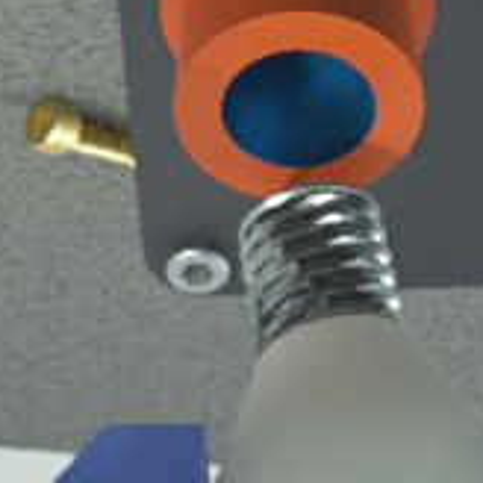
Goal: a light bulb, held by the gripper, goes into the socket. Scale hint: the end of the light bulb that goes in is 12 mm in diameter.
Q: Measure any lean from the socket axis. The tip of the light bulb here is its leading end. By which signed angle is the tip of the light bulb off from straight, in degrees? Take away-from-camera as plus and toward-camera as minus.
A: -13°
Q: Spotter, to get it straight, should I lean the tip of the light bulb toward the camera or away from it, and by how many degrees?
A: Away from the camera, 13°
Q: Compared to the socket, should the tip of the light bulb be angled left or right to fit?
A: Right.
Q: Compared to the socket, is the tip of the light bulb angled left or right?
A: Left.
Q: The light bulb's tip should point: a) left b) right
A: b
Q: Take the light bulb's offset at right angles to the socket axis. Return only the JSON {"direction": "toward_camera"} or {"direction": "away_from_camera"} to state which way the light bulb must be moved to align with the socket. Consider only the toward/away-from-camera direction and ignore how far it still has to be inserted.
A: {"direction": "toward_camera"}
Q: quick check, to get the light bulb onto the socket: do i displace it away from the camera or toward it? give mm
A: toward the camera, 7.4 mm
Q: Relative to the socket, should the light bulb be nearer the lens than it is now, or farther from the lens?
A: Nearer
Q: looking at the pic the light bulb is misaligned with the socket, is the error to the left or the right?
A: to the right
